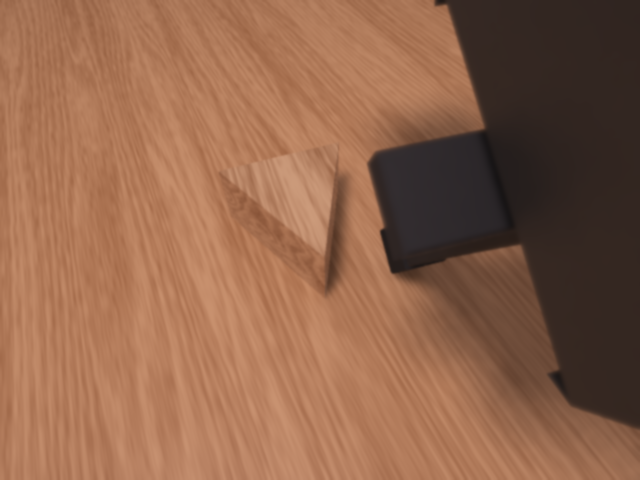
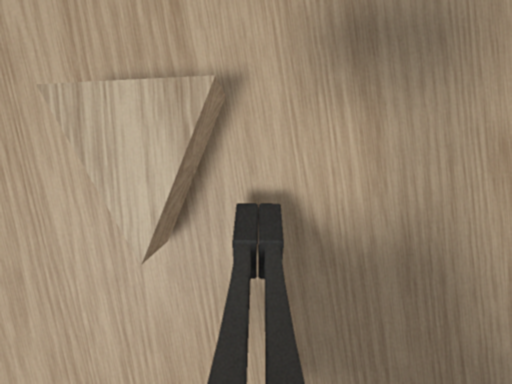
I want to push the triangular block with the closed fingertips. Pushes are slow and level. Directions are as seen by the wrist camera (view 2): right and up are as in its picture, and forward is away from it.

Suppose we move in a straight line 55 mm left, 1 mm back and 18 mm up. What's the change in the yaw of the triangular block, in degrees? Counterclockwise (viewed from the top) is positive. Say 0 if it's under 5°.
-56

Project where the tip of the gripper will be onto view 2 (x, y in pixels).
(115, 175)

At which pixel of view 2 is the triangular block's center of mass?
(147, 146)

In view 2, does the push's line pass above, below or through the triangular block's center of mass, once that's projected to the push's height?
Below it

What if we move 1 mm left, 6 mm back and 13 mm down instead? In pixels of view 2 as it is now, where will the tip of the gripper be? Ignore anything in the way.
(256, 258)

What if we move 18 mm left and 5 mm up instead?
(211, 209)

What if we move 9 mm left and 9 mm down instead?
(234, 244)

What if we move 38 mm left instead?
(161, 221)

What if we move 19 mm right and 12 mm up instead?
(307, 191)
